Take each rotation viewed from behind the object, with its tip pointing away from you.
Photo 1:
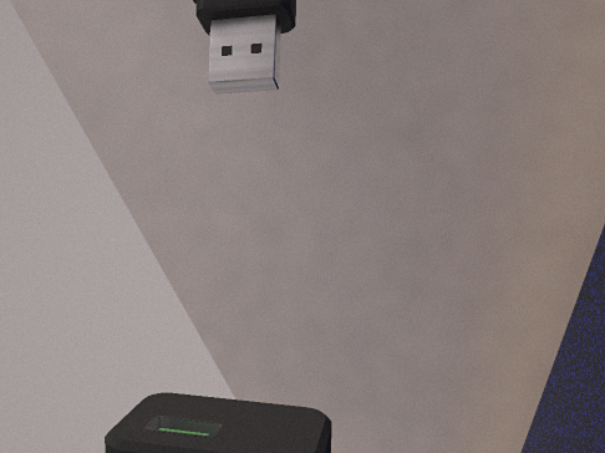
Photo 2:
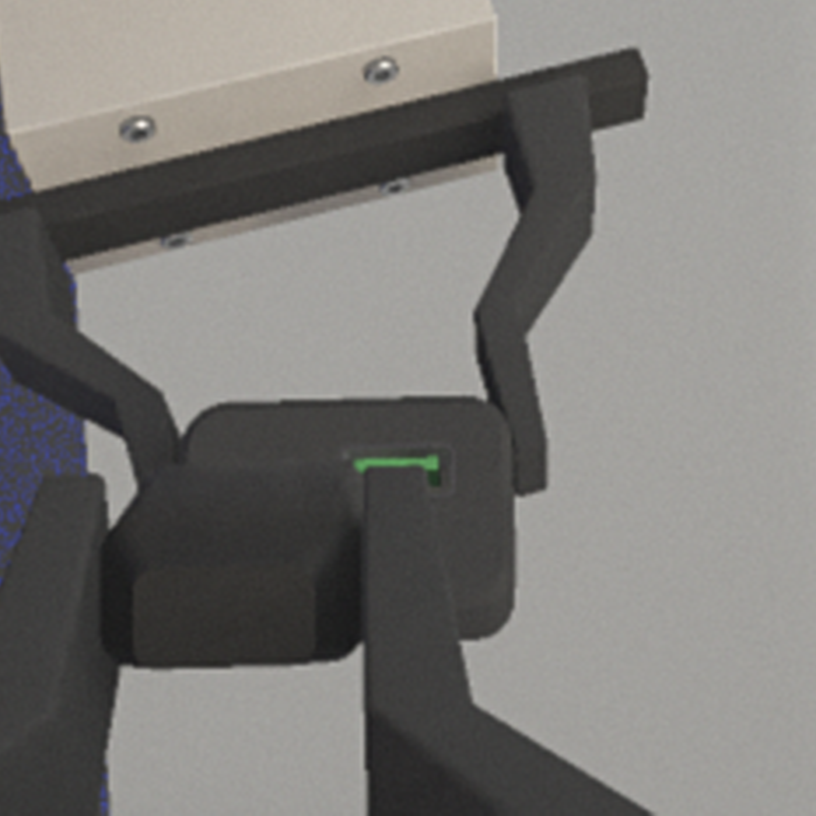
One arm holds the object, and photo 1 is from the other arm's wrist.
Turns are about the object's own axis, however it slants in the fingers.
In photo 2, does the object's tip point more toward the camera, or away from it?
away
